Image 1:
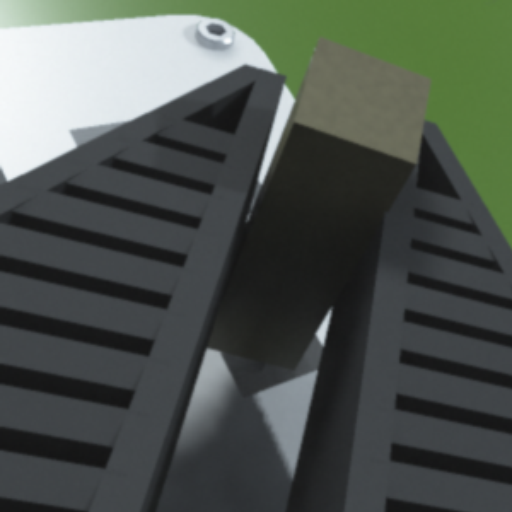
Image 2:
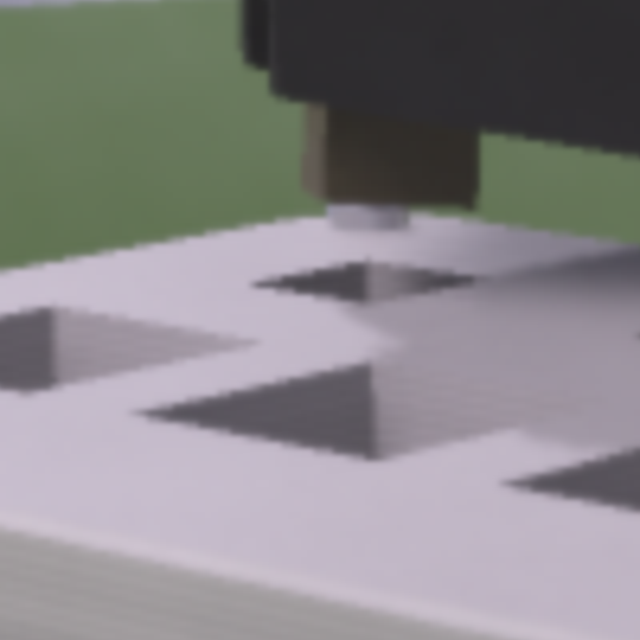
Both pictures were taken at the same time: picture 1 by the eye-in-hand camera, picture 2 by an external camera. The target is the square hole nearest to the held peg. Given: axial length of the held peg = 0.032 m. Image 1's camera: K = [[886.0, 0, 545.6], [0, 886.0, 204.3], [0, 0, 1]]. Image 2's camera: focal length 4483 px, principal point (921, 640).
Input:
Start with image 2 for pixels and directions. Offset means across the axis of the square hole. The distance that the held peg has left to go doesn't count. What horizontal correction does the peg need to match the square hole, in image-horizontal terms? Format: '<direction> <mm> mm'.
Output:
left 1.2 mm

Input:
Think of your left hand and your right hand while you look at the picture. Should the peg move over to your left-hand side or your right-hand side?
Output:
It should move over to the left-hand side.

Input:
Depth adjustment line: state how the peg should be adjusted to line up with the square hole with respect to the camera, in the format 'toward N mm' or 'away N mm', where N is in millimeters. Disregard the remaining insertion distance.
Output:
away 1.2 mm

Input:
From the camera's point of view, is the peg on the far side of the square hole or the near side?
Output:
The near side

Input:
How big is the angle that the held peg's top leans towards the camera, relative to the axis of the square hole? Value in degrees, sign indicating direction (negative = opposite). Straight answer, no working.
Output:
-4

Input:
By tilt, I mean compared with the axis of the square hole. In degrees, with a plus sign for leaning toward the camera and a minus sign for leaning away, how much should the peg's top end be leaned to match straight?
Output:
+4°

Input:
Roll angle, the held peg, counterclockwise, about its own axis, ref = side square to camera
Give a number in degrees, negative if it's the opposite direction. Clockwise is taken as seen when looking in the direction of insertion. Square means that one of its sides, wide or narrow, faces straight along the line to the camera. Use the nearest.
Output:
+9

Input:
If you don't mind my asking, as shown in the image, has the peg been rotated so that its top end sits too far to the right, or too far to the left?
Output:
Its top end sits 4° too far to the right.
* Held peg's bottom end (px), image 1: (260, 320)
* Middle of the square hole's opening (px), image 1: (268, 341)
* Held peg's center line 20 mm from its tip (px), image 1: (317, 201)
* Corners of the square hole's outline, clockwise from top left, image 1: (201, 318), (291, 290), (333, 364), (243, 398)
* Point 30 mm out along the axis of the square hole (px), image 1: (342, 130)
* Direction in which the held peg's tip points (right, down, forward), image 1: [-0.45, 0.55, 0.70]
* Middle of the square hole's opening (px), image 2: (367, 281)
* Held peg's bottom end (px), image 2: (388, 198)
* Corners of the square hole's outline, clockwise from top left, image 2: (243, 284), (366, 260), (491, 279), (369, 304)
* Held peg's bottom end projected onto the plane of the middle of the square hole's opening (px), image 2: (390, 285)
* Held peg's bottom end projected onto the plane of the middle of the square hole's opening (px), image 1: (251, 346)

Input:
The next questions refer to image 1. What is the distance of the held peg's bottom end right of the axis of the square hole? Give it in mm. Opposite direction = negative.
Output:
-1.3
